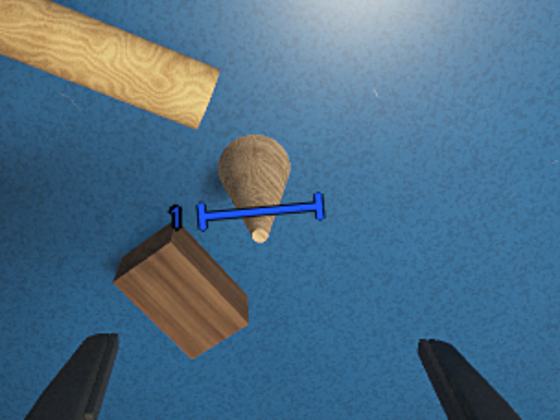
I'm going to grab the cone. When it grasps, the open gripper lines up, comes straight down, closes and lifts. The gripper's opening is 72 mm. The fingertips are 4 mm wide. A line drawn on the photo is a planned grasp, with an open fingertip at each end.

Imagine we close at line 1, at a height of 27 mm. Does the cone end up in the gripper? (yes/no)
no
